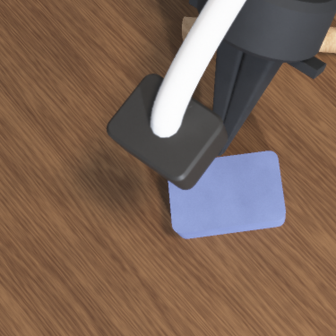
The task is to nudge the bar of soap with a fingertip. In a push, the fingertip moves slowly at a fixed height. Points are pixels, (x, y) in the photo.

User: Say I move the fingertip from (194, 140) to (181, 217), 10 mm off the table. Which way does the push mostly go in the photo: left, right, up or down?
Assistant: down

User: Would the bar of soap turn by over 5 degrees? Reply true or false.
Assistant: true
